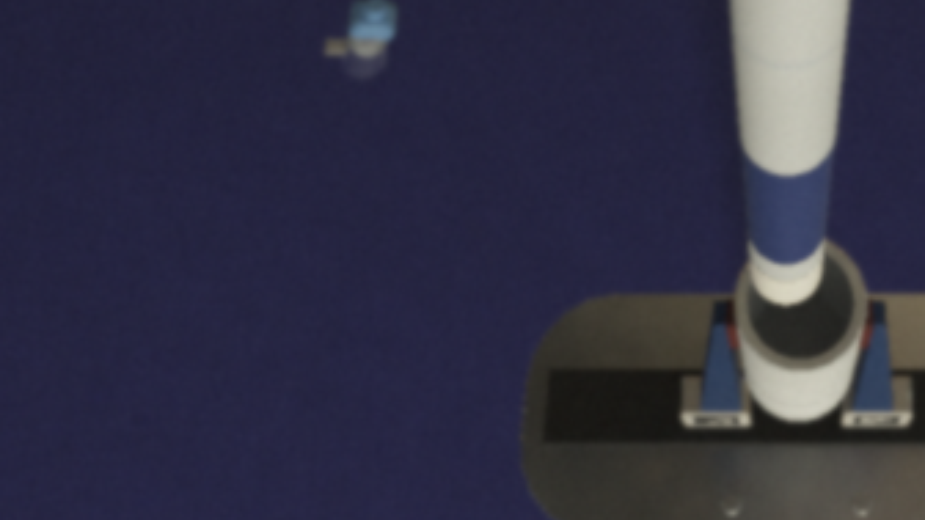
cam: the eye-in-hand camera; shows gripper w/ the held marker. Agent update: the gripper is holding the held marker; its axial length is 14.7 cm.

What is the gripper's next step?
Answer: It's lined up and straight, so guide it straight in.

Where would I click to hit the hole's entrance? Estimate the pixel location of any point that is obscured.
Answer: [800, 301]

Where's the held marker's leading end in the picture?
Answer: [786, 268]

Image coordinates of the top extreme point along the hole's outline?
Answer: [800, 247]

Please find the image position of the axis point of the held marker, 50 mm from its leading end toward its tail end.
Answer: [787, 162]

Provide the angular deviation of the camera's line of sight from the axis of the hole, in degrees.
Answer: 12 degrees

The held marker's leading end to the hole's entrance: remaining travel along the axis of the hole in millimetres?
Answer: Hard to tell when looking along the axis: about 18 to 43 mm. A look from the side would help.

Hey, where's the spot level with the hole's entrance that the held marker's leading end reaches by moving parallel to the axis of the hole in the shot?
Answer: [786, 308]

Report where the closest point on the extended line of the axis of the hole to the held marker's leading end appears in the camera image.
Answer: [802, 261]
